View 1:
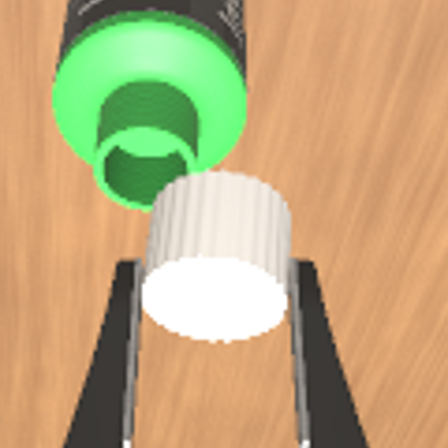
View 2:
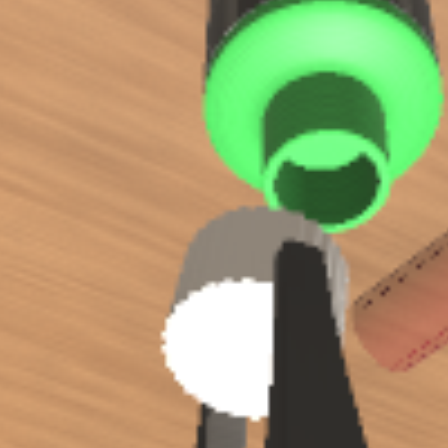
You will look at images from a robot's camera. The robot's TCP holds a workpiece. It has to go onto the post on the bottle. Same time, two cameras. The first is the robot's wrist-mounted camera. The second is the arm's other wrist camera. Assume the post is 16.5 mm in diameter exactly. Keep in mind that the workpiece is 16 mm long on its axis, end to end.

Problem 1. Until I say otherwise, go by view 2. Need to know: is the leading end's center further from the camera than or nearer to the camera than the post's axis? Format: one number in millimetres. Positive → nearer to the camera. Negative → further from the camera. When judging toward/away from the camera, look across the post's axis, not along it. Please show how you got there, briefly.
View 2: leading end at (265, 276), post at (326, 185)
View 1: leading end at (221, 218), post at (145, 172)
Let g be the gap along the axis, d the offset away from view 2's camera, and s the offset to the right in view 2
s ≈ -8.3 mm
In view 2 it looks 11.0 mm out along the axis: 0.63 g + 0.78 d + 0.03 s = 11.0
In view 1 it looks 6.0 mm out along the axis: 0.64 g - 0.38 d - 0.67 s = 6.0
Solving: g = 6.3 mm, d = 9.4 mm
So: -9.4
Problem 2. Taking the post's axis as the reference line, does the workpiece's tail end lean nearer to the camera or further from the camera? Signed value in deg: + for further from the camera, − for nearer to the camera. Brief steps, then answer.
Leading end at (265, 276)
10 mm back along its center line: (256, 323)
If it were straight, that would be at (265, 331)
The difference has a component of 7.1 px nearer to the camera
At about 5.63 px/mm, that's 7.1 / 5.63 = 1.3 mm
Its tail end leans asin(1.3 / 10) = 7° that way, so its leading end points further from the camera
So: -7
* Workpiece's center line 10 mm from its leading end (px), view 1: (216, 270)
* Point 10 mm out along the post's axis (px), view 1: (142, 215)
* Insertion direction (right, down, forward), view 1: [0.02, -0.77, 0.64]
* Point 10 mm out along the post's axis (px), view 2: (329, 237)
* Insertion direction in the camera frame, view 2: [0.02, -0.77, 0.64]
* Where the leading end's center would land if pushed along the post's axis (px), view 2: (265, 243)
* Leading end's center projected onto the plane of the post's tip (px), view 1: (221, 190)
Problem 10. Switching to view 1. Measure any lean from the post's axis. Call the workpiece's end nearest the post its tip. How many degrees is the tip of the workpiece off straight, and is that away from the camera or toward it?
9°, toward the camera
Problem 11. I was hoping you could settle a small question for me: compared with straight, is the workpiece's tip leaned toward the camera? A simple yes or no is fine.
Yes
